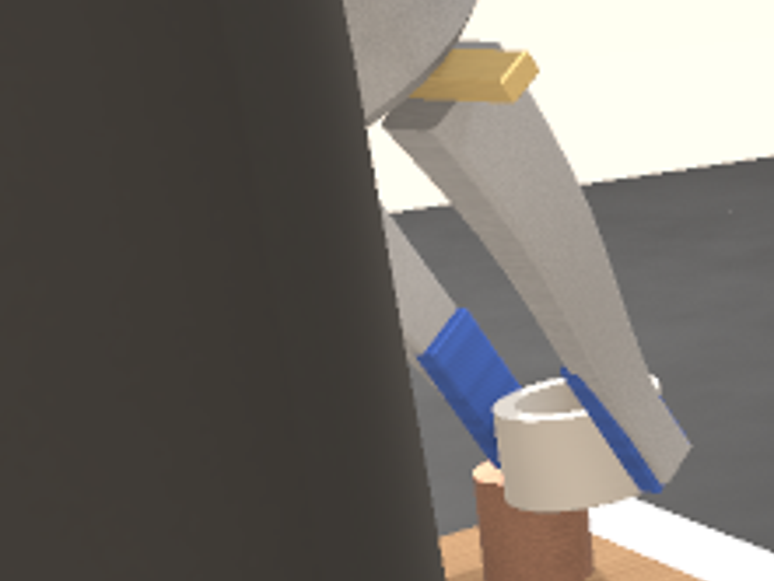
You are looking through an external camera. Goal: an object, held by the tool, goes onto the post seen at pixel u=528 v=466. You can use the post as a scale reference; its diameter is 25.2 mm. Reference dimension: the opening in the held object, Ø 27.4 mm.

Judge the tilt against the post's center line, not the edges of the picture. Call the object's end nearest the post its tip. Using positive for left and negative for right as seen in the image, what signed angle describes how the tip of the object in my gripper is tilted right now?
-2°

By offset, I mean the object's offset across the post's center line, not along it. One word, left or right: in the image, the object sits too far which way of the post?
right

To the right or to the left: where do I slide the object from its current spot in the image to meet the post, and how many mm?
To the left, 13 mm

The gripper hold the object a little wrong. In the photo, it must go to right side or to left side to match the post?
Left side

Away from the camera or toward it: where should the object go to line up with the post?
Away from it

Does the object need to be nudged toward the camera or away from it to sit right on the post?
Away from it

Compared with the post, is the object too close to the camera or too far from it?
Too close
